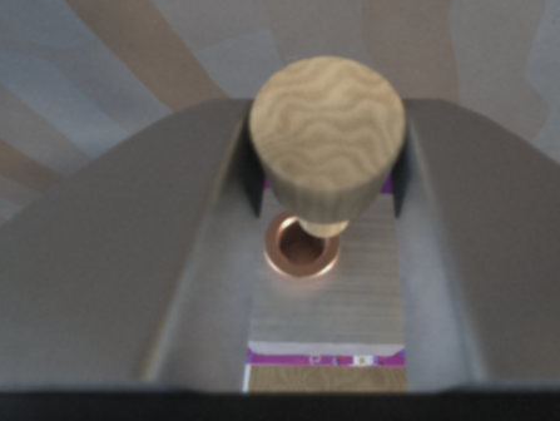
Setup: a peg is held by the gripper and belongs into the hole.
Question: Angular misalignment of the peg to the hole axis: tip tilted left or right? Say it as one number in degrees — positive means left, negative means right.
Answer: -2

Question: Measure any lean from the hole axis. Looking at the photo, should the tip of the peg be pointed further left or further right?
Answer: It should be pointed further left.

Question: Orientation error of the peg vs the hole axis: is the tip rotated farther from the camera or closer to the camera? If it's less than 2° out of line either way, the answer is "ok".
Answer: farther

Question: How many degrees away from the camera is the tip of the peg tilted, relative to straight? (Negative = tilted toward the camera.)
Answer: 12°

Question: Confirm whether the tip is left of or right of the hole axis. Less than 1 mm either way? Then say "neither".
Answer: right

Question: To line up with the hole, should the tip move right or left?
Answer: left

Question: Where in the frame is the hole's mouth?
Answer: [302, 239]

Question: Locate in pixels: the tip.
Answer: [324, 210]

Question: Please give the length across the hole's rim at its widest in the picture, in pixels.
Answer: 48 px

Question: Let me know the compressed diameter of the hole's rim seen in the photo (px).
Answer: 45 px

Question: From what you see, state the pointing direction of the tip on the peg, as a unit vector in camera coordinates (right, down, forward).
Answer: [-0.06, 0.41, 0.91]

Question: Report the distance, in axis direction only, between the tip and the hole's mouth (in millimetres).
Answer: 22 mm
